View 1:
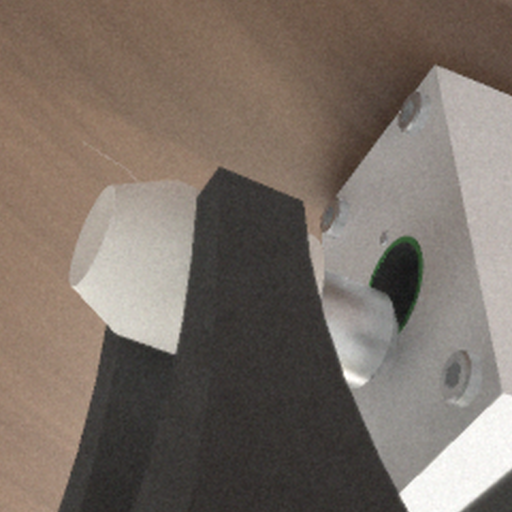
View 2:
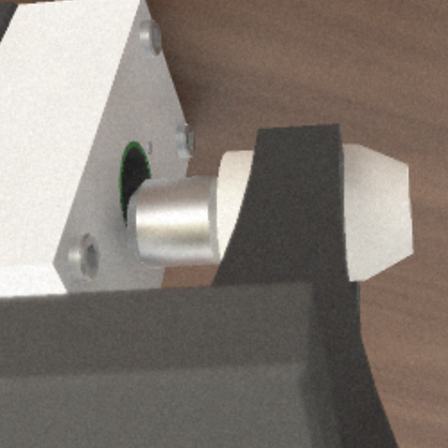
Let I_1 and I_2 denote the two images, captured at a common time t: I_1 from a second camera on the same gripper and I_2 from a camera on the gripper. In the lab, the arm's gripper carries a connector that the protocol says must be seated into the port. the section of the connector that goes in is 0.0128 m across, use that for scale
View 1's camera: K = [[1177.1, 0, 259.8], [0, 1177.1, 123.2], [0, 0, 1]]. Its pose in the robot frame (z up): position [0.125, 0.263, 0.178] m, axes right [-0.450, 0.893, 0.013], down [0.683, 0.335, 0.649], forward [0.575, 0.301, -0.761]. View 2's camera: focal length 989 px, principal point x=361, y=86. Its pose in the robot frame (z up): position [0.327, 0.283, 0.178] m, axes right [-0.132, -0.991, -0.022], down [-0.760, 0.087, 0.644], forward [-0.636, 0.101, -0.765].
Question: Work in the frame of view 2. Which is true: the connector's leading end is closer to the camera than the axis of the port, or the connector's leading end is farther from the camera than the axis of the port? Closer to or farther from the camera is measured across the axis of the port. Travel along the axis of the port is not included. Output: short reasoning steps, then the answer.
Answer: View 2: tip at x=136, y=224, port at x=136, y=190
View 1: tip at x=378, y=344, port at x=392, y=290
Let g be the gap along the axis, d the offset away from view 2's camera, and s the offset downward in view 2
s ≈ 5.0 mm
In view 2 it looks -0.4 mm out along the axis: 0.95 g + 0.33 d - 0.01 s = -0.4
In view 1 it looks 7.1 mm across the axis (down is positive): -1.0 d - 0.02 s = 7.1
Solving: g = 2.1 mm, d = -7.2 mm
Answer: closer

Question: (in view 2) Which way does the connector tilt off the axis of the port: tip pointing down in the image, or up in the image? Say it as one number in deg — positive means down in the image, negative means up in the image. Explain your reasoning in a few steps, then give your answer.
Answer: Tip at x=136, y=224
30 mm back along its center line: x=340, y=212
If it were straight, that would be at x=339, y=208
The difference has a component of 4.0 px down in the image
At about 7.03 px/mm, that's 4.0 / 7.03 = 0.6 mm
Its rear end leans asin(0.6 / 30) = 1° that way, so its tip points up in the image
Answer: -1

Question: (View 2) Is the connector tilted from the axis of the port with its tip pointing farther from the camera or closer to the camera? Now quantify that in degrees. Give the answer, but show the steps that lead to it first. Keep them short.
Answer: If it were straight, the connector would be seen about 71° from end-on
It's seen about 73° from end-on
Its rear end leans 73 - 71 = 2° farther from the camera, so its tip points closer to the camera
Answer: 2° closer

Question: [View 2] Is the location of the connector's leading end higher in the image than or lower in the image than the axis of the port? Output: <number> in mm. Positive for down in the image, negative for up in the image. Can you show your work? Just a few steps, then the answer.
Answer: Tip at x=136, y=224, port at x=136, y=190
Gap along the axis ≈ 2.1 mm
Pushed straight in, it lands at x=122, y=225
Its miss has a component of 33.7 px down in the image
Scale that way ≈ 6.72 px/mm
Offset = 33.7 / 6.72 = 5.0 mm
Answer: +5.0
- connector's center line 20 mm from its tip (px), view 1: x=241, y=292
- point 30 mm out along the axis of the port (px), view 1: x=187, y=220
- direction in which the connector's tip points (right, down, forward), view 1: [0.87, 0.38, 0.31]
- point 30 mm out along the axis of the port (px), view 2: x=329, y=175
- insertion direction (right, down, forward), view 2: [-0.99, 0.09, 0.10]
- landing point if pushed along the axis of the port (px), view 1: x=392, y=348

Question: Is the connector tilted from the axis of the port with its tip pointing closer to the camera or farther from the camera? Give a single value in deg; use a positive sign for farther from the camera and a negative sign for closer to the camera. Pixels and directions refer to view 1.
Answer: +1

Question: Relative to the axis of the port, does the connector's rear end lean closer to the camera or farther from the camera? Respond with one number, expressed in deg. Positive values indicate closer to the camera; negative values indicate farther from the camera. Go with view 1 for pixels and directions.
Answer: +1

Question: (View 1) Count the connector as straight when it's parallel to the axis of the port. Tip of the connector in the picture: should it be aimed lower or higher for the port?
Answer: higher

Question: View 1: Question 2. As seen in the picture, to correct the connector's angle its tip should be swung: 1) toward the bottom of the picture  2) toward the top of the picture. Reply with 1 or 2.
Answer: 2
